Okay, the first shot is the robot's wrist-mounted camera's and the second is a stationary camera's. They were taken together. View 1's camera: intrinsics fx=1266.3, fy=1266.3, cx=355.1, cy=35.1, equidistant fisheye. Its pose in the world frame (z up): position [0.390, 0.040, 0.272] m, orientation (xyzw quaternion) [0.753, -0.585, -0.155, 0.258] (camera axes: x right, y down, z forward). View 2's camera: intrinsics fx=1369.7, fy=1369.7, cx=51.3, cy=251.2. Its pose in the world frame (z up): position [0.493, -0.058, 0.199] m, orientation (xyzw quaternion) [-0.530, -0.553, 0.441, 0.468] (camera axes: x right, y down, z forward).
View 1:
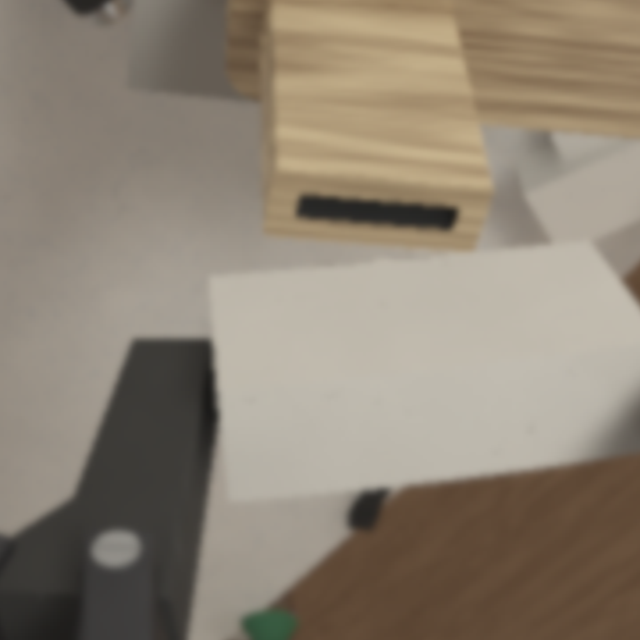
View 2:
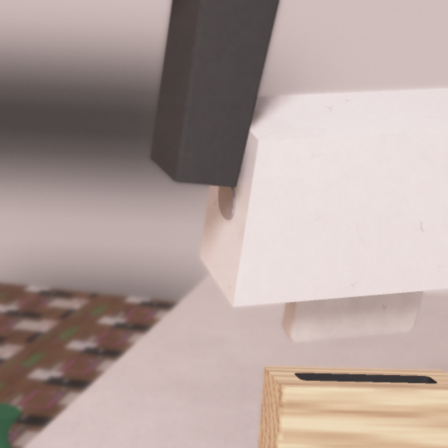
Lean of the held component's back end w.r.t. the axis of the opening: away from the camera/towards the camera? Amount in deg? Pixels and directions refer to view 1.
19.1° towards

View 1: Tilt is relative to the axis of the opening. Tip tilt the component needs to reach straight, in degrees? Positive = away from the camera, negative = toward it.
-19.1°

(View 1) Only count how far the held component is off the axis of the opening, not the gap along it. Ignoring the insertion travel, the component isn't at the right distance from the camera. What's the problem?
It's too far from the camera.

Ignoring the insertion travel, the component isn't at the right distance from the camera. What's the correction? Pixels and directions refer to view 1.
Bring it closer to the camera.

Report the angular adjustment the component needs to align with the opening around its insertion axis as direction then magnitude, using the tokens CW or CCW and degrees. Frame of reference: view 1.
CW 10.0

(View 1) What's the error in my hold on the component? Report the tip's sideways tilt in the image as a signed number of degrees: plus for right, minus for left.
-6.2°

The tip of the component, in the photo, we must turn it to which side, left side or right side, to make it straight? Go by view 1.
right
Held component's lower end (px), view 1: x=390, y=272
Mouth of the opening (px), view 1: x=377, y=212
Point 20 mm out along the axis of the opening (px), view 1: x=390, y=318
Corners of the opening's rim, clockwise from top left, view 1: x=298, y=192, x=461, y=206, x=453, y=231, x=293, y=218
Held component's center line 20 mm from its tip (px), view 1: x=416, y=342
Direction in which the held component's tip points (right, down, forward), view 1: [-0.14, -0.26, 0.96]
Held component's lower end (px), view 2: x=347, y=330
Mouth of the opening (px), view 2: x=365, y=378
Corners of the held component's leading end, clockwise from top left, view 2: x=282, y=328, x=400, y=317, x=412, y=331, x=292, y=342
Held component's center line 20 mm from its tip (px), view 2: x=369, y=223
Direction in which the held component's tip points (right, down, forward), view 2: [-0.07, 0.86, 0.50]
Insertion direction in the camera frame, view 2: [-0.05, 0.98, 0.17]
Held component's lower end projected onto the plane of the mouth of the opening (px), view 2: x=344, y=369
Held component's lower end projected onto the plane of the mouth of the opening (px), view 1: x=385, y=238
